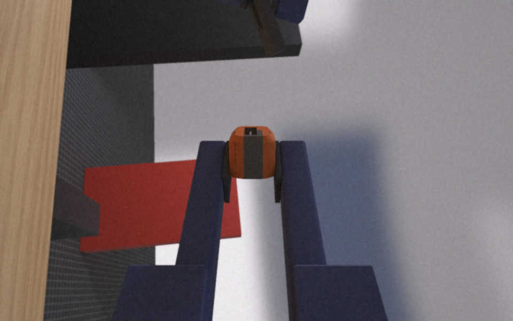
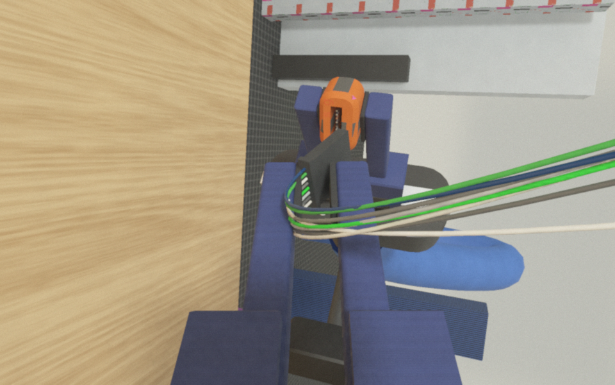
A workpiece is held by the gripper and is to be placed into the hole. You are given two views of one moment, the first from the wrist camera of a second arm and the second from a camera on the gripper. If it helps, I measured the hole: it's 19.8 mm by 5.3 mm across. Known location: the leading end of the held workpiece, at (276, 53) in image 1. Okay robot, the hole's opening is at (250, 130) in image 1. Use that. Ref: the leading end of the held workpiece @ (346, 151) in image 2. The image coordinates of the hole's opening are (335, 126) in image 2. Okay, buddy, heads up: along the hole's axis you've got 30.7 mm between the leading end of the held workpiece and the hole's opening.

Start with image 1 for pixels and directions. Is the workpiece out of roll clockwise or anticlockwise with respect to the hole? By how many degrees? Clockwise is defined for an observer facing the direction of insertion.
8.5 degrees anticlockwise

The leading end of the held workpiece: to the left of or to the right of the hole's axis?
Right

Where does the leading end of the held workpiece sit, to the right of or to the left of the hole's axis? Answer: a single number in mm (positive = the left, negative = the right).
-10.5

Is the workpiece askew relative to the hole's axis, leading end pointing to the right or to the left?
Right

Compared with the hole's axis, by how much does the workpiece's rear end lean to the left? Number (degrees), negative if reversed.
20.7

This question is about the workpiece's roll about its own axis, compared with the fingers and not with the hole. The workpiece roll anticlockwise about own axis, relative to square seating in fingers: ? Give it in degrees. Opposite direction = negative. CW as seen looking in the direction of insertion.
8.5

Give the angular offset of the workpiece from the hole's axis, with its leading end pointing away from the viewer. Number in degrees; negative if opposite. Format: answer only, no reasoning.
0.5

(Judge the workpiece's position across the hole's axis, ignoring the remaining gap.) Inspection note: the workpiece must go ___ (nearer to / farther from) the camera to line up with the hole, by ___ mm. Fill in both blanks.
Nearer to, 9.3 mm

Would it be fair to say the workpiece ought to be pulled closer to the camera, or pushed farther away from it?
pulled
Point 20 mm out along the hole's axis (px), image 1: (250, 80)
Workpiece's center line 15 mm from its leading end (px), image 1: (263, 17)
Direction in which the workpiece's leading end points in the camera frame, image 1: [0.36, 0.91, 0.22]
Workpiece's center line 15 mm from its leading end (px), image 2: (323, 171)
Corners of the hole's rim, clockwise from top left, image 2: (330, 106), (342, 107), (341, 144), (330, 143)
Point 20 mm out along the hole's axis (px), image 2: (325, 151)
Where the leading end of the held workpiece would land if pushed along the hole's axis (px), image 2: (360, 111)
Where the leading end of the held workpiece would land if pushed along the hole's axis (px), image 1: (275, 127)

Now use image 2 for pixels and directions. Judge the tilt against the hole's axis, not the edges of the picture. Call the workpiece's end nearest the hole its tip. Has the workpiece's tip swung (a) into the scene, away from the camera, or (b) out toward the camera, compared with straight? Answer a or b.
b
